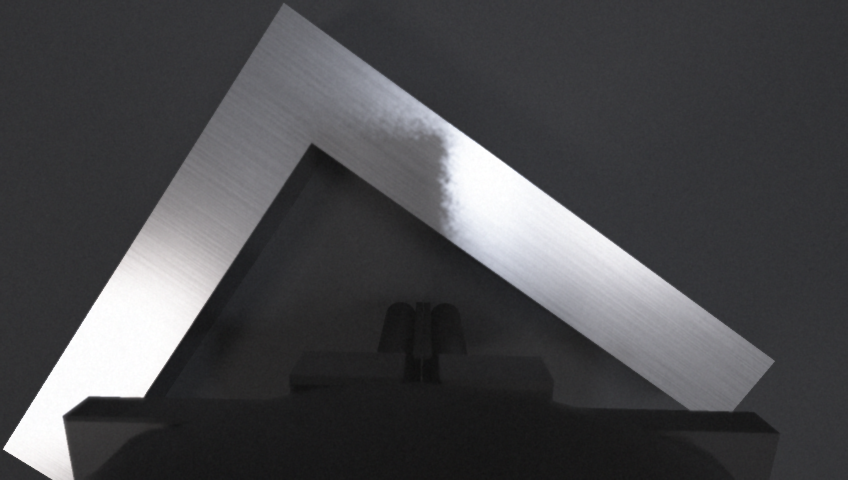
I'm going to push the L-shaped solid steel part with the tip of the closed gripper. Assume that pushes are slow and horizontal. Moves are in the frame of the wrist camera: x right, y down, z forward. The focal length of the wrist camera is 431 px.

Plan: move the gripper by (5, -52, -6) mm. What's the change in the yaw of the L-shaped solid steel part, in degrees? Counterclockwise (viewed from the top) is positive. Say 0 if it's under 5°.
20

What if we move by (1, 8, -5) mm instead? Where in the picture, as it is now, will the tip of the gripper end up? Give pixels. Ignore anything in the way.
(426, 377)

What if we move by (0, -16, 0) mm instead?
(422, 276)
